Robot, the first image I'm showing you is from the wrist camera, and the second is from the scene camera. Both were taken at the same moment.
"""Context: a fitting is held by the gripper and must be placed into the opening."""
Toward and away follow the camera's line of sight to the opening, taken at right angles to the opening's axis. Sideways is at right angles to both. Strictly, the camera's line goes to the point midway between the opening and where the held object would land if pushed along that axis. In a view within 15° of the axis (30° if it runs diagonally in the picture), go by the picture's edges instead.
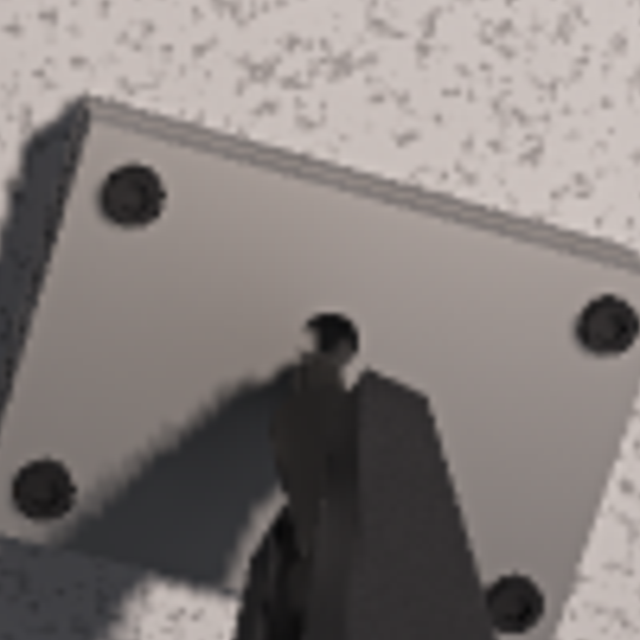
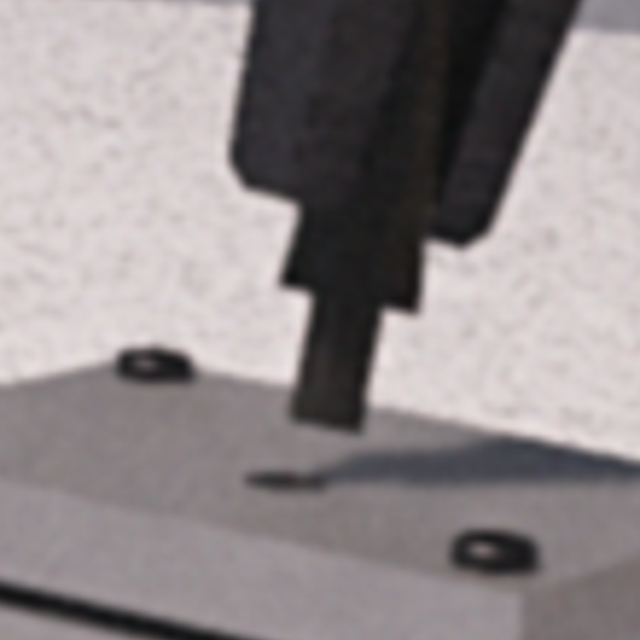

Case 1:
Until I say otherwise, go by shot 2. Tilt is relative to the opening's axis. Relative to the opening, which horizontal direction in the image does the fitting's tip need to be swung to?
Right
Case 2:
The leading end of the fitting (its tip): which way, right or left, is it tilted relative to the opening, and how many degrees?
Left, 8°
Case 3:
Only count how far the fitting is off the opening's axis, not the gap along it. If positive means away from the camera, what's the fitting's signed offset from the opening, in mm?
+2.3 mm
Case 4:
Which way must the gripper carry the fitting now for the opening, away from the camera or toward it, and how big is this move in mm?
Toward the camera, 2.3 mm.
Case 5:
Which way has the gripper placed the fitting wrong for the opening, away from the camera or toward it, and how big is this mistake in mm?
Away from the camera, 2.3 mm.
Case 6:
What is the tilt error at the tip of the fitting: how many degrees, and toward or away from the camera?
13° toward the camera
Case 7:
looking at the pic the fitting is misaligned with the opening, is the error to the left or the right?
to the right
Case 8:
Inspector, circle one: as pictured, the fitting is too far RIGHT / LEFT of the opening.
Right
